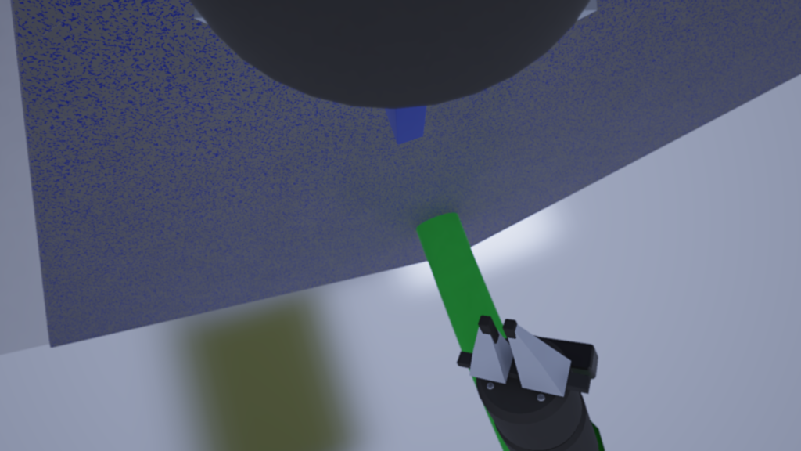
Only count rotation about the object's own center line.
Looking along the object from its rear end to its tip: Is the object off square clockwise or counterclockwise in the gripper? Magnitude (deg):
counterclockwise, 18°

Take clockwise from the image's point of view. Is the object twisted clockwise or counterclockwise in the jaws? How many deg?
counterclockwise, 18°
